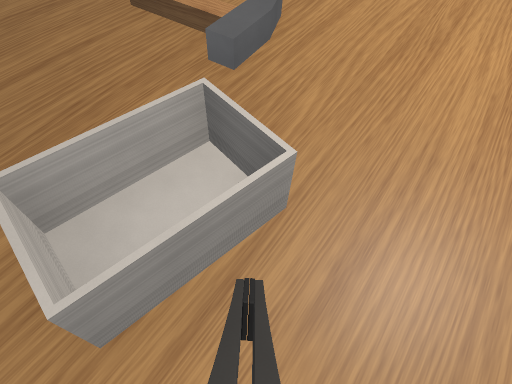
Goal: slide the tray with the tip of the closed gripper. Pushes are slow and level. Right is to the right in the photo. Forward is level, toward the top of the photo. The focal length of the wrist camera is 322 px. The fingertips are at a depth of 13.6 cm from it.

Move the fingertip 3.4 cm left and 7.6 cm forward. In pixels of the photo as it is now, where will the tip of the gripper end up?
[189, 159]

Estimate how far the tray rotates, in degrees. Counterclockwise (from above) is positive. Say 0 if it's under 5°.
26

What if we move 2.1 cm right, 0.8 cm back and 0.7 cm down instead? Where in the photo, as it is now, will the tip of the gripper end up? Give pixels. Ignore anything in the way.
[296, 320]

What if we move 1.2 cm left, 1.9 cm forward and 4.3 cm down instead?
[227, 287]

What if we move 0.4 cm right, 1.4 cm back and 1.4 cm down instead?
[256, 337]

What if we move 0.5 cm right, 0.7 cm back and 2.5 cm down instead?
[258, 327]
